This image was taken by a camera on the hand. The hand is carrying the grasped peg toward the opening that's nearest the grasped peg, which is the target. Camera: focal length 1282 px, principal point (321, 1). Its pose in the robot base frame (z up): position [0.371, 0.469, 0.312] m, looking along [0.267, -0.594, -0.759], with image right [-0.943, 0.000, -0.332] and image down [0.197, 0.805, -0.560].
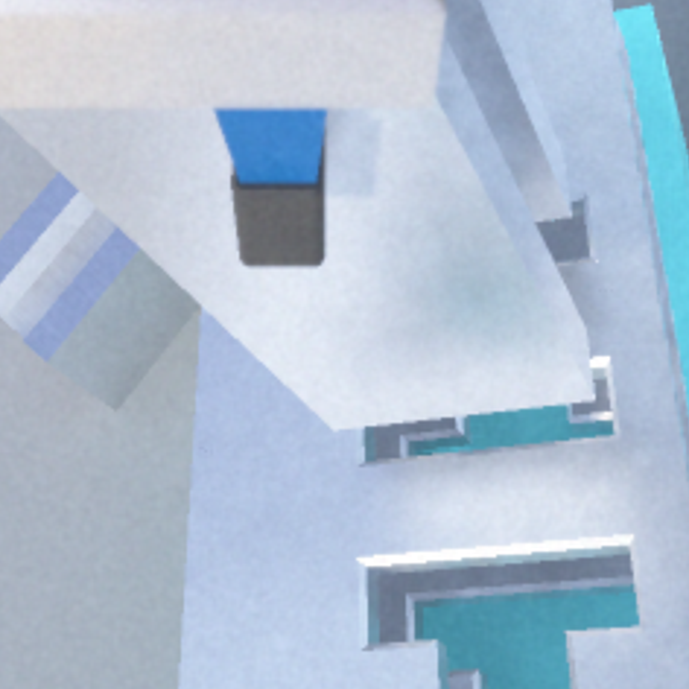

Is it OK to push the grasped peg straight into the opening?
Yes. It's lined up and straight, so slide it straight in.
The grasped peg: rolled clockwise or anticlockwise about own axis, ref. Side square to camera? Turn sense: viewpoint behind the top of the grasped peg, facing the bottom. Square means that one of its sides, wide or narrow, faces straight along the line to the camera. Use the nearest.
clockwise
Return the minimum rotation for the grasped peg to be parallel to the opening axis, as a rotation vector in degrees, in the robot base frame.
[0, 0, 0]
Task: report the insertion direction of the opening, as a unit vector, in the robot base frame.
[0.00, 0.00, -1.00]
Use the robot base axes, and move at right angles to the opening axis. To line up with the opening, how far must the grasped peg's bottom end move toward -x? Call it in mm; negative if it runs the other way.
0.0
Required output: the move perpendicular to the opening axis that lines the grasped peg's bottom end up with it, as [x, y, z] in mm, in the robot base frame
[0.0, 0.1, 0.0]
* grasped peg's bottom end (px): (452, 289)
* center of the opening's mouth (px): (475, 324)
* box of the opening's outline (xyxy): [358, 201, 607, 457]
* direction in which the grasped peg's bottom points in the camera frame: [0.33, 0.56, 0.76]
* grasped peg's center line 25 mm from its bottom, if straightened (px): (407, 219)
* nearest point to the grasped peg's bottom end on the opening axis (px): (452, 290)
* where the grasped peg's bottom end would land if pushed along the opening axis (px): (475, 324)
